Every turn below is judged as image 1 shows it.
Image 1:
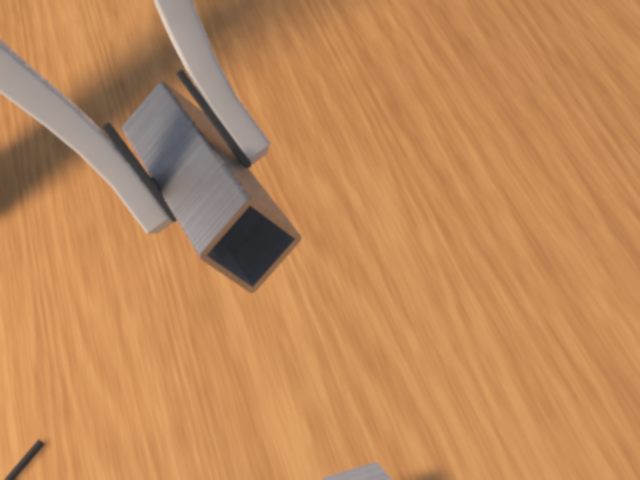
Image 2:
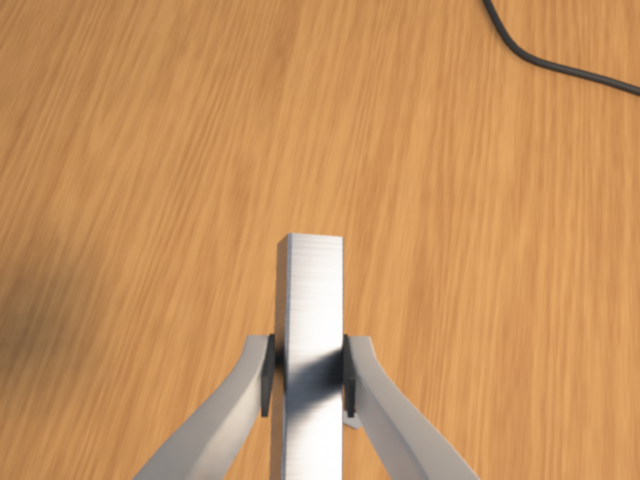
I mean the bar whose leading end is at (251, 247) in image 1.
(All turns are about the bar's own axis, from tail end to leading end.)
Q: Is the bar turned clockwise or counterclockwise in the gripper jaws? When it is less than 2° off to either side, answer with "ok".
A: counterclockwise
